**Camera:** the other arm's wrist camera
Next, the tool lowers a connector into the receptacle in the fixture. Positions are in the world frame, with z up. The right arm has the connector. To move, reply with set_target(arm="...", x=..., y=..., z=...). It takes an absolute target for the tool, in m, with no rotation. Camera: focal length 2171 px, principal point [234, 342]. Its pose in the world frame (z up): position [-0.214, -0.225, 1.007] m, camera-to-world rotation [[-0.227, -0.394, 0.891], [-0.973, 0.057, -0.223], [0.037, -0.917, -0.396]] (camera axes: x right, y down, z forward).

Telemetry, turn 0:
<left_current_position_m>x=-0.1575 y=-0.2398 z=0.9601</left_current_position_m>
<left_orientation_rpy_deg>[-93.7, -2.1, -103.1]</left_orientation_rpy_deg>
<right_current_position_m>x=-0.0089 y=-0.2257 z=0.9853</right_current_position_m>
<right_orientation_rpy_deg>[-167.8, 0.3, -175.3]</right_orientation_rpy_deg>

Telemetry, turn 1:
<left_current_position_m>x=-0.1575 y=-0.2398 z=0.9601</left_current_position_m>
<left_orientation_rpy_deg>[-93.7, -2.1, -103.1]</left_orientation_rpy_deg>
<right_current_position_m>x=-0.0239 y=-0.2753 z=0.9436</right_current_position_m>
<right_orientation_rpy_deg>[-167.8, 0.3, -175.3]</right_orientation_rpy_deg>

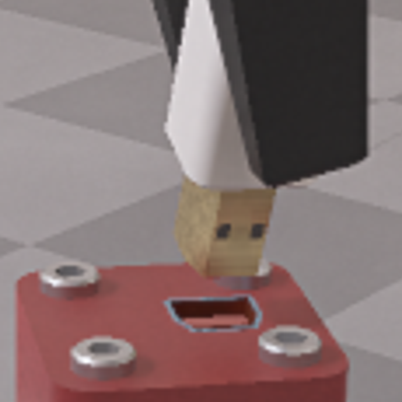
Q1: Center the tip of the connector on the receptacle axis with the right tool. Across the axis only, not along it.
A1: set_target(arm="right", x=-0.0232, y=-0.2753, z=0.9436)
